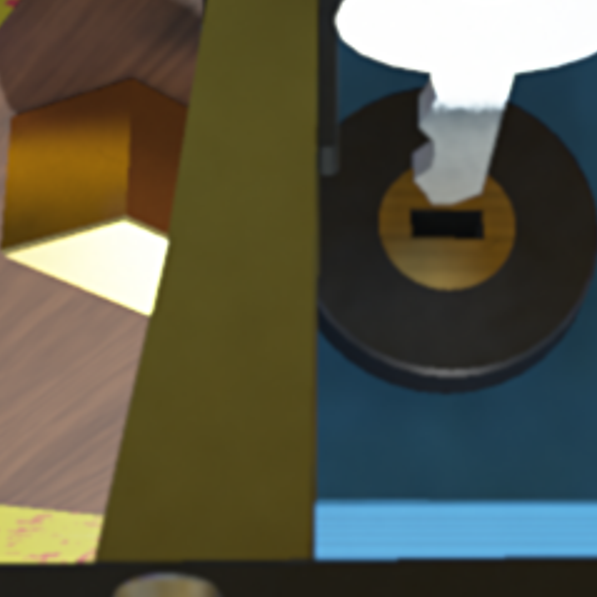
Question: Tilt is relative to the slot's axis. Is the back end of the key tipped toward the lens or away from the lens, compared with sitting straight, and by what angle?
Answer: Toward the lens, 5°
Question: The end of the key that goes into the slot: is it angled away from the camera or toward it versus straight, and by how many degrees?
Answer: Away from the camera, 5°
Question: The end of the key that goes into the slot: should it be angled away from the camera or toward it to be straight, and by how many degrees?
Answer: Toward the camera, 5°
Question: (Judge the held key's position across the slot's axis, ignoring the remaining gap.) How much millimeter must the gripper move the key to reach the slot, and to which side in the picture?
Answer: 1.1 mm to the right
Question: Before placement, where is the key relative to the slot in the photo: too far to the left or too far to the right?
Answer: It's too far to the left.
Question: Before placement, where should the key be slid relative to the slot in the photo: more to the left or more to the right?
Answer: It should be slid more to the right.
